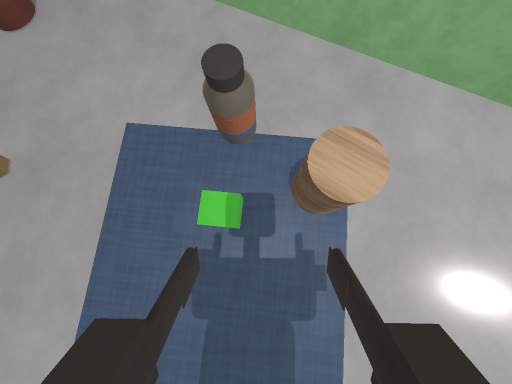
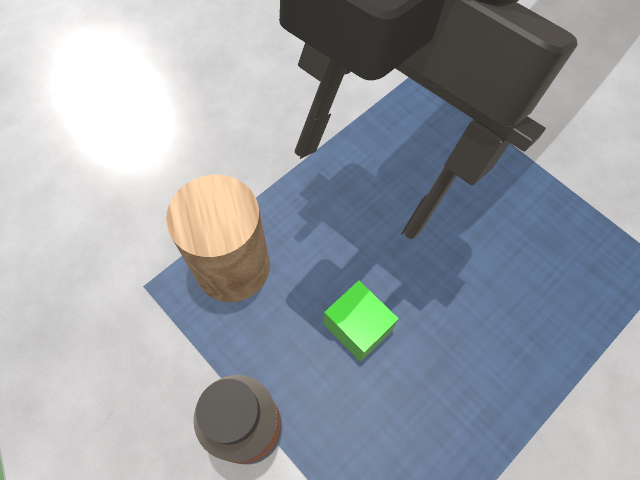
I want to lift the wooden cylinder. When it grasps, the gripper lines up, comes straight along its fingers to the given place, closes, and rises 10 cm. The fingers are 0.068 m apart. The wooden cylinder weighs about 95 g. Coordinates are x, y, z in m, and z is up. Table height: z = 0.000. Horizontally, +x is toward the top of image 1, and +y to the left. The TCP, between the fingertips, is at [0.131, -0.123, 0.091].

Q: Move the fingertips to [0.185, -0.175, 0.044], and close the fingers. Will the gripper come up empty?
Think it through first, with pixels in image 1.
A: Open fingertips: [284, 180] and [372, 180]
Their height above the table: 0.044 m
Way in: clear.
The fingers overlap it by 0.041 m from their tips.
Width at the pads: 0.050 m
Once gripped, the pads press on it head-on.
Weight: about 95 g
Center of mass: [329, 178]
The pads can hold that.
Answer: No.

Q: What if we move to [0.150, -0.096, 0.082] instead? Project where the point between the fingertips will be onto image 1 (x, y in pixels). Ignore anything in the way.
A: [217, 224]

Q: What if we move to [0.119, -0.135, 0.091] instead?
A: [286, 282]

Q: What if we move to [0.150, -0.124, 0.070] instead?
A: [264, 224]

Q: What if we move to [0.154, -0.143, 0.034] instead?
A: [287, 221]

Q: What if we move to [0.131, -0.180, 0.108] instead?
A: [391, 263]

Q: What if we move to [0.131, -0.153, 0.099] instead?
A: [324, 260]

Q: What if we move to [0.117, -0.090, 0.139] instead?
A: [154, 325]
